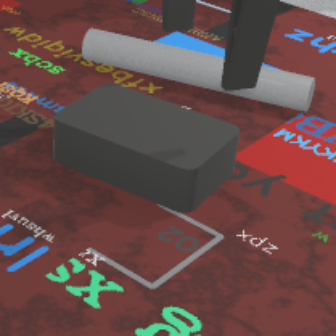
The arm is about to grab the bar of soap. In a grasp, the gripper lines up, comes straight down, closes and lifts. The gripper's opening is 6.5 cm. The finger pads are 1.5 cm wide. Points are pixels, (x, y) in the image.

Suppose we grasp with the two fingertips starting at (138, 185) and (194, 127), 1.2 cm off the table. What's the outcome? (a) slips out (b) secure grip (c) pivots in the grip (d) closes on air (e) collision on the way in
b
